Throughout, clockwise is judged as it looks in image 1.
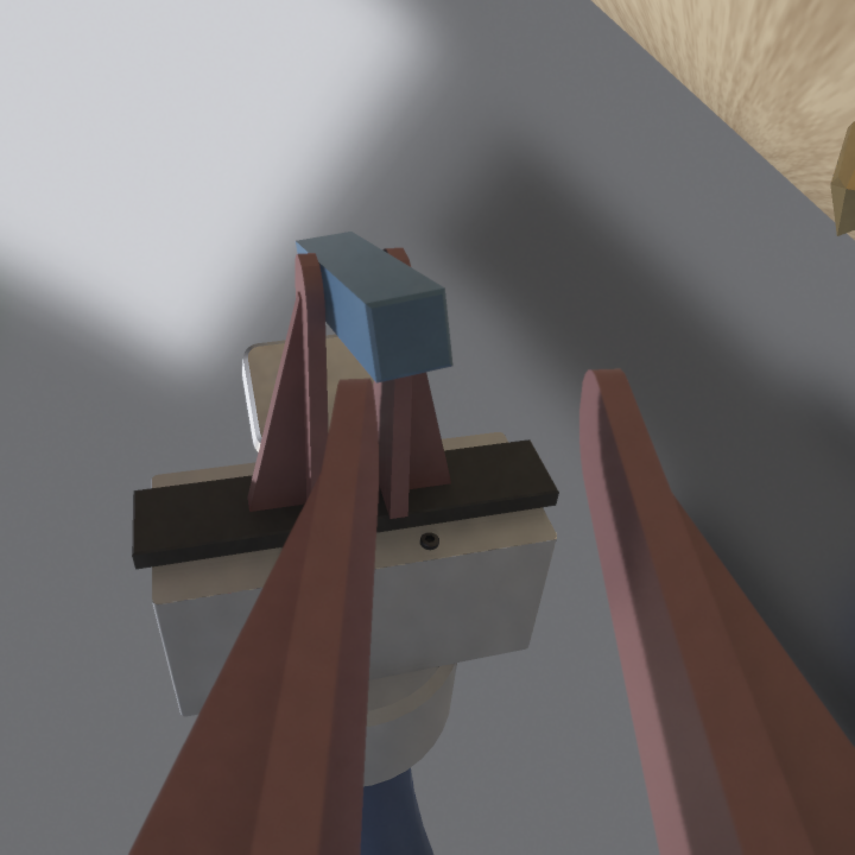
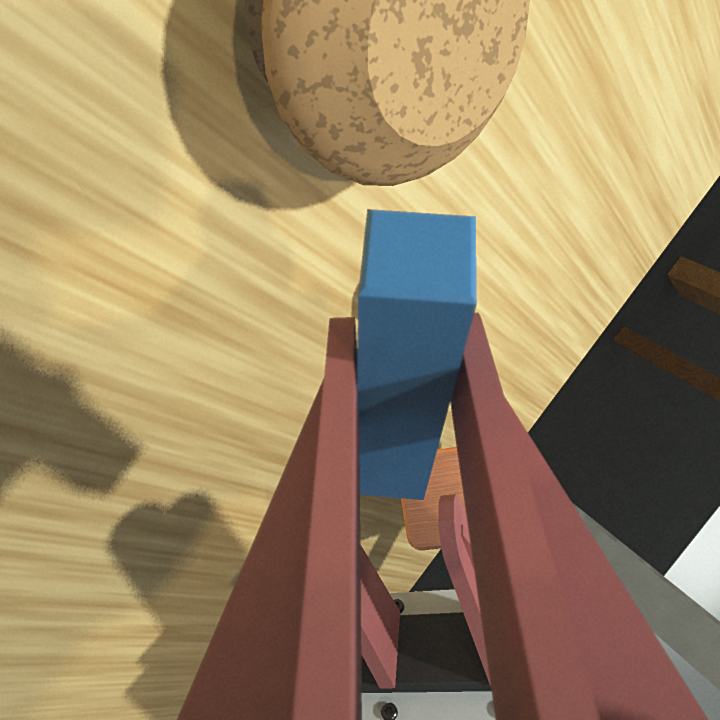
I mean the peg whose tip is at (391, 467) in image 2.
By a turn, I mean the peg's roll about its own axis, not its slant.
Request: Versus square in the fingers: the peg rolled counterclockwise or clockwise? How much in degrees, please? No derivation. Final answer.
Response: 6° counterclockwise
